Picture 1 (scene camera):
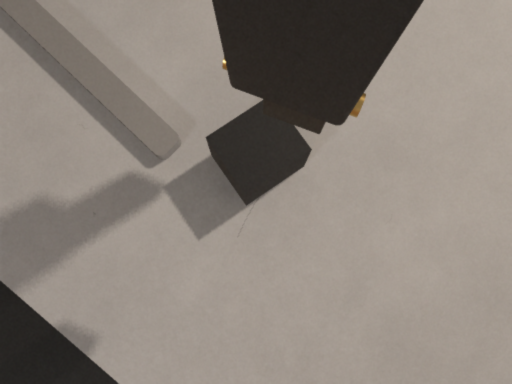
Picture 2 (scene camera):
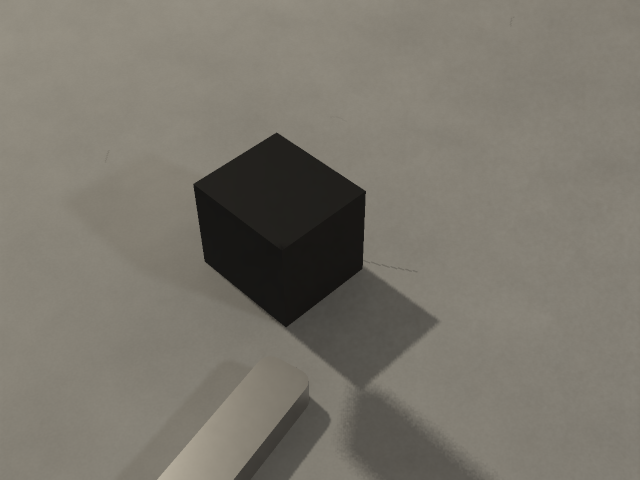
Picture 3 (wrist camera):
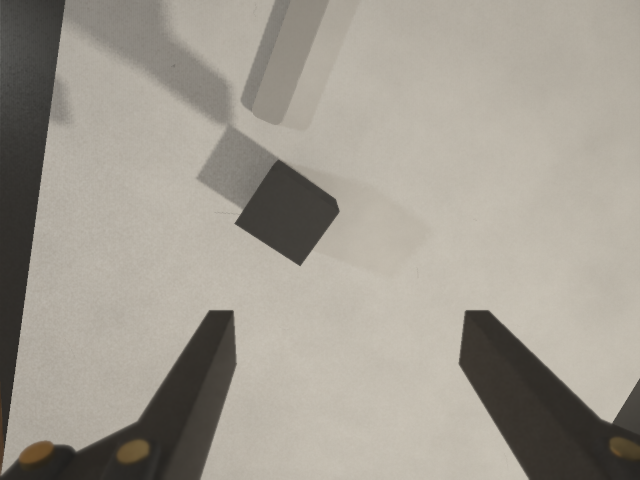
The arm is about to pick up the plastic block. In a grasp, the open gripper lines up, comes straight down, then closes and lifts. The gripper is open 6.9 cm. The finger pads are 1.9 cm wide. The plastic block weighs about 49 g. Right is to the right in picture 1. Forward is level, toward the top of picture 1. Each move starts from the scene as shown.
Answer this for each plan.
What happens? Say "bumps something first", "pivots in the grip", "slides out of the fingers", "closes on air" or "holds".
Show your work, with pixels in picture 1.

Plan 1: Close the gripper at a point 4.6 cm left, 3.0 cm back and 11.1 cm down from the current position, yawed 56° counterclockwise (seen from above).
Open fingertips: (182, 125) and (253, 227)
Their height above the table: 2.0 cm
Way in: clear.
The fingers overlap it by 1.7 cm from their tips.
Width at the pads: 3.5 cm
Once gripped, the pads press on it head-on.
Weight: about 49 g
Center of mass: (258, 152), 2.0 cm horizontally from the middle of where it's gripped
The pads can hold that.
Answer: holds

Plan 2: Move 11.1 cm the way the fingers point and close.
Open fingertips: (278, 178) and (321, 68)
Their height above the table: 2.0 cm
Way in: a finger hits the plastic block at (263, 166).
Answer: bumps something first
